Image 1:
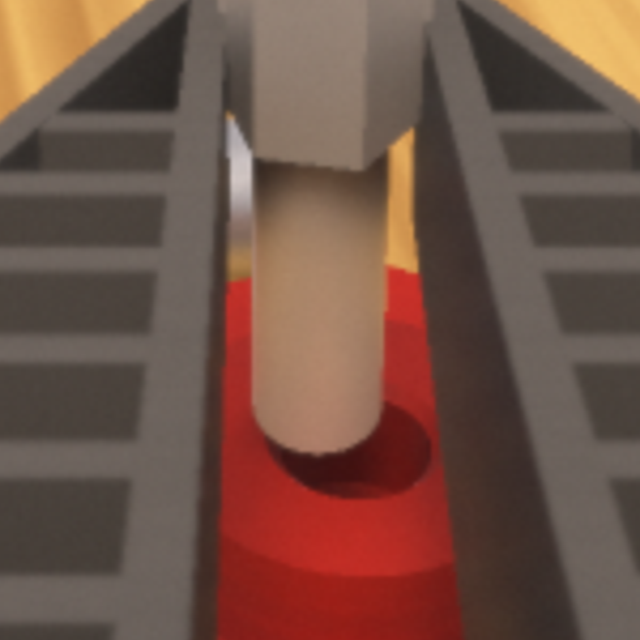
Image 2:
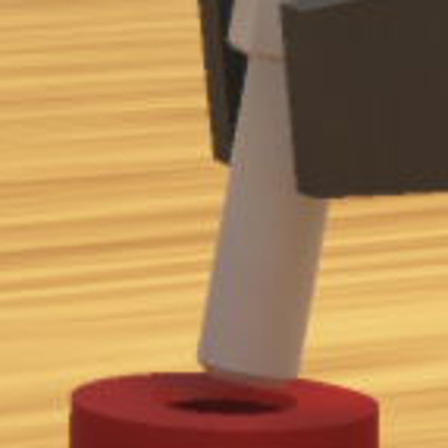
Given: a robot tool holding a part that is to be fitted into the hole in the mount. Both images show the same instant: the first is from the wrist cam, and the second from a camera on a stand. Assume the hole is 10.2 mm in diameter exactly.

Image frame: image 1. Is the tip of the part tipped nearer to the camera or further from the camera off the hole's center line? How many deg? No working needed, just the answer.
further, 9°
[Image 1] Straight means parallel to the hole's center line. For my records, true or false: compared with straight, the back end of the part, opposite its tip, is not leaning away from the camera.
True
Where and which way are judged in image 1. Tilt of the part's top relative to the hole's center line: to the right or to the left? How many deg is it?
left, 1°
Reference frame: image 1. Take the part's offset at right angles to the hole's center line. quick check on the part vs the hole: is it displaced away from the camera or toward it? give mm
toward the camera, 1 mm
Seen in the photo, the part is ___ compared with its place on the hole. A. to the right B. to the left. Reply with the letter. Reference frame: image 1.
B
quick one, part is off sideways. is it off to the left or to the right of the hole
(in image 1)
to the left
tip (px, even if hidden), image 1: x=316, y=412
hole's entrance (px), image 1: x=355, y=435
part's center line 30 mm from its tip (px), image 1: x=322, y=51
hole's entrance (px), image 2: x=224, y=400
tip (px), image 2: x=245, y=378
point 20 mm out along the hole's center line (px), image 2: x=233, y=152
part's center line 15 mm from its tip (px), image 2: x=278, y=193
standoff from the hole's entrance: 2 mm
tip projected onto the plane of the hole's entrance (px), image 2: x=244, y=406
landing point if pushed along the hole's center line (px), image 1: x=315, y=439
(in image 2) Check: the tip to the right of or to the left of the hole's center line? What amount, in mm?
right, 2 mm
